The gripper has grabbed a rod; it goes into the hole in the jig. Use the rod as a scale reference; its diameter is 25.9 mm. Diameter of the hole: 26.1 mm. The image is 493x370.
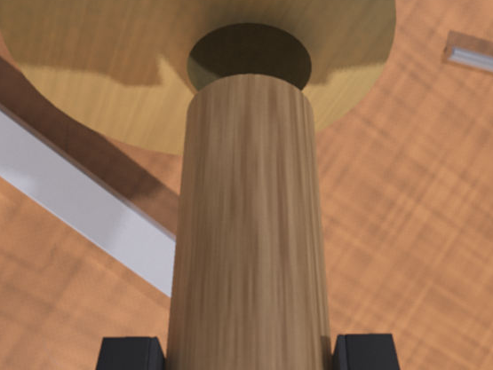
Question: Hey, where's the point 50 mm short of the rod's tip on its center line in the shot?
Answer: (249, 360)
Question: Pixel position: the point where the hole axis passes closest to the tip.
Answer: (249, 108)
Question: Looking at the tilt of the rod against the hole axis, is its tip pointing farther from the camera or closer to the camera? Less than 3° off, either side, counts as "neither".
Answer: neither
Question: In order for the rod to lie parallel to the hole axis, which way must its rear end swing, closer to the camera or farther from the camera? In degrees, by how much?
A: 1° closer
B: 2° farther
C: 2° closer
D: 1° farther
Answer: B
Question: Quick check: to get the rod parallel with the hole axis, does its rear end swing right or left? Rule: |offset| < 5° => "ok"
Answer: ok
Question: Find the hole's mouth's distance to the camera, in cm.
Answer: 13.7 cm
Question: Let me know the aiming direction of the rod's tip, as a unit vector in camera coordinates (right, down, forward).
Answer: [-0.01, -0.79, 0.62]
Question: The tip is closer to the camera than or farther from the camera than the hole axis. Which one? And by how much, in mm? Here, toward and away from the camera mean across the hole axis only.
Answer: Farther, 3.6 mm
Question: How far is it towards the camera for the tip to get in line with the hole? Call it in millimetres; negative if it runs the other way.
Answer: 3.6
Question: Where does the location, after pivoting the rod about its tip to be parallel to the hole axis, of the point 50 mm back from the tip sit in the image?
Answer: (249, 363)
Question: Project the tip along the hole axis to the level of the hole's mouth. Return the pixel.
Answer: (250, 81)
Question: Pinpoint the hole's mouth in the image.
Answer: (249, 70)
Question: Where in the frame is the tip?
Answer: (250, 119)
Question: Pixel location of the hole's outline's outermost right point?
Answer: (311, 70)
